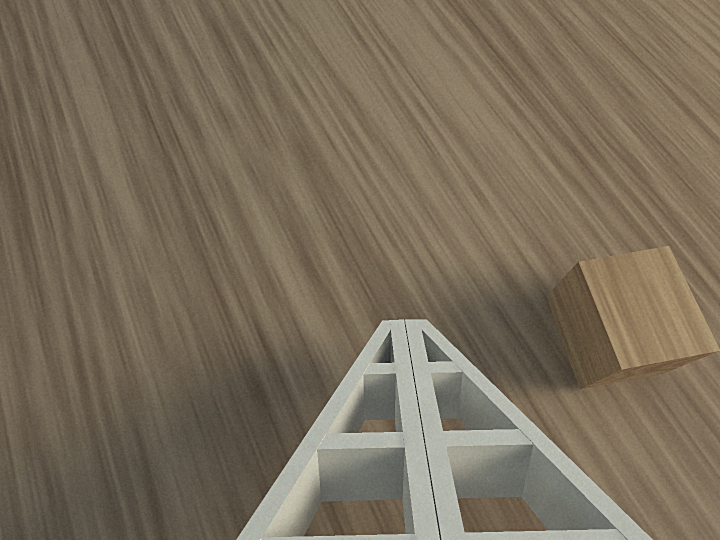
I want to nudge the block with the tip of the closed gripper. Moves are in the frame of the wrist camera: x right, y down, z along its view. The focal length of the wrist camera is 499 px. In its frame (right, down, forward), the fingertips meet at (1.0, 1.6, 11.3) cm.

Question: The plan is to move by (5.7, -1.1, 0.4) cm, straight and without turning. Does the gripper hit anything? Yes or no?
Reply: Yes

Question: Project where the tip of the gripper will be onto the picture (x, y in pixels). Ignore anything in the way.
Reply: (643, 293)

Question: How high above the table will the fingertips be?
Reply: 1.5 cm

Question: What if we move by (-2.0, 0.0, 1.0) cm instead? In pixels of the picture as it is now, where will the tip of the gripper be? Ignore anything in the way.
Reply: (319, 337)
